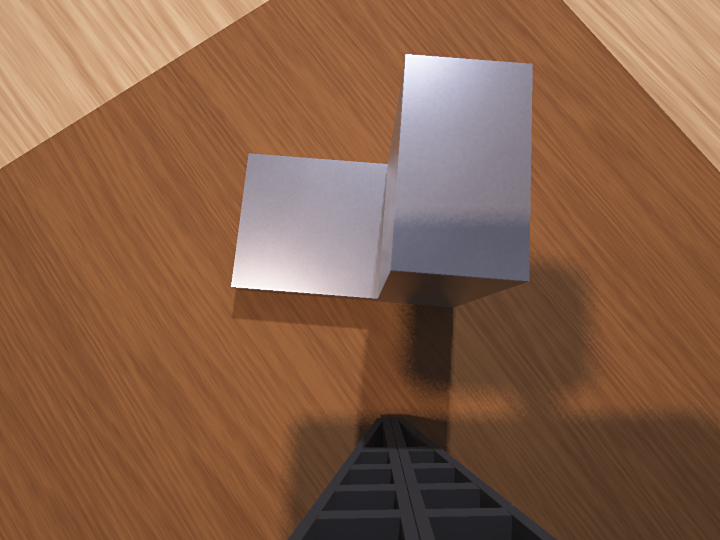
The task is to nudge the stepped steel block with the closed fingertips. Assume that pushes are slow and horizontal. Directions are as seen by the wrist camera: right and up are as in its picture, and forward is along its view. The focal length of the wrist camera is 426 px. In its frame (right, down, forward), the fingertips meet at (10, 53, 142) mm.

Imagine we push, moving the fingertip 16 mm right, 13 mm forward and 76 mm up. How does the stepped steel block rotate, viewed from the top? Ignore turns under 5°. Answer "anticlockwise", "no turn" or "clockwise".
anticlockwise
